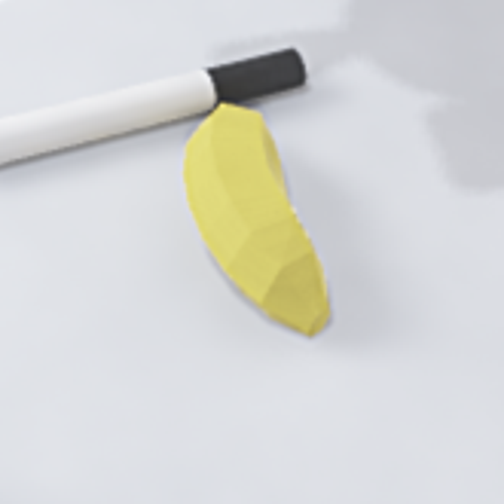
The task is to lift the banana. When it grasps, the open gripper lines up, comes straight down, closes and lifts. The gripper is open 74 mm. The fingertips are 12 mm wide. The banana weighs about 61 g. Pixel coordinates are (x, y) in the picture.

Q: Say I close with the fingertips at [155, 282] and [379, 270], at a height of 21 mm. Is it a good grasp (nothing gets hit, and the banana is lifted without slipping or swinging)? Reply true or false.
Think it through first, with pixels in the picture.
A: Way in: clear.
The fingers overlap it by 5 mm from their tips.
They meet a corner or a slope.
That's too steep for friction to hold.
Answer: false
